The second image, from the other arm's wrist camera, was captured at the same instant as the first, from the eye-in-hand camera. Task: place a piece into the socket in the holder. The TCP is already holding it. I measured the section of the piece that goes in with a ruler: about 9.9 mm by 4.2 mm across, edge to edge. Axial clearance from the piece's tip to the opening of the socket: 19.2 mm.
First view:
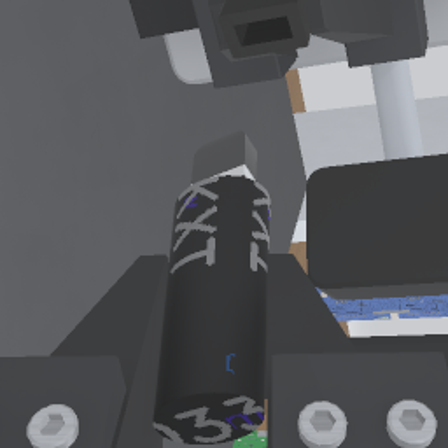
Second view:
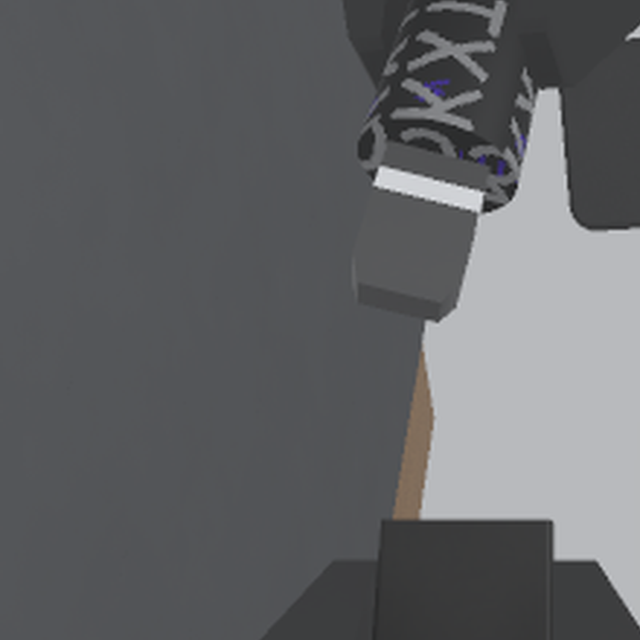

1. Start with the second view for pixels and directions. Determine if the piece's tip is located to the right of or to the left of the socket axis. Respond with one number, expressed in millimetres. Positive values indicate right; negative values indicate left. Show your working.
Tip at [398, 303], socket at [470, 541]
Gap along the axis ≈ 19.2 mm
Pushed straight in, it lands at [384, 493]
Its miss has a component of 87.6 px left
Scale that way ≈ 11.72 px/mm
Offset = 87.6 / 11.72 = 7.5 mm
So: -7.5

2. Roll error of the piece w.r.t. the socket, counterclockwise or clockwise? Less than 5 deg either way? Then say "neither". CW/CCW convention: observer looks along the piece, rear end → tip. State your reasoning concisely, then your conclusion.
Across its tip, its midline runs from [358, 293] to [439, 313]
Matched to the socket, that would run from [358, 297] to [439, 309]
So it's rolled about 10° counterclockwise
So: Counterclockwise

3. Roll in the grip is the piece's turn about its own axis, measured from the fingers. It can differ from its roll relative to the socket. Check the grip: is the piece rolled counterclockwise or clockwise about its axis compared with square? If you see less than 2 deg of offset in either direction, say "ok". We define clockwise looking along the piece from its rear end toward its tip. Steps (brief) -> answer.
Across its tip, its midline runs from [358, 293] to [439, 313]
Square in the fingers, that would run from [361, 304] to [436, 301]
So it's rolled about 26° counterclockwise
So: Counterclockwise

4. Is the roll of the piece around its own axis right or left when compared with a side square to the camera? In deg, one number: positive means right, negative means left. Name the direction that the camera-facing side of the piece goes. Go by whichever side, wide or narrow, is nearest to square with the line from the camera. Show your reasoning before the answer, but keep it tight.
Across its tip, its midline runs from [358, 293] to [439, 313]
Square to the camera, that would run from [358, 290] to [438, 315]
So it's rolled about 6° left
So: -6

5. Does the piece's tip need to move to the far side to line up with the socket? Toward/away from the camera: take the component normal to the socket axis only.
Yes

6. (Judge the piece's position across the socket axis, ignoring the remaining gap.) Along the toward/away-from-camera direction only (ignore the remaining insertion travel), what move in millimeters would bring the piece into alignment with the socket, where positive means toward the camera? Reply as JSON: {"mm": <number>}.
{"mm": -8.6}
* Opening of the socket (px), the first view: [263, 31]
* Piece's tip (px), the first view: [226, 143]
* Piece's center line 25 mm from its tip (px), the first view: [219, 249]
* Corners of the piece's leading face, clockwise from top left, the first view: [202, 144], [240, 129], [249, 142], [211, 157]
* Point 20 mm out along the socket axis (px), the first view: [243, 98]
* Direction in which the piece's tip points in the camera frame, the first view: [-0.01, -0.67, 0.74]
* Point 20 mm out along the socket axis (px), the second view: [476, 354]
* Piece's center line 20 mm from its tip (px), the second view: [446, 138]
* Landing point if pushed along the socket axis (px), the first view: [246, 79]

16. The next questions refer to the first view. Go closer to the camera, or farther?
Closer.

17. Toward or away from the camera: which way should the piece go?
Toward the camera
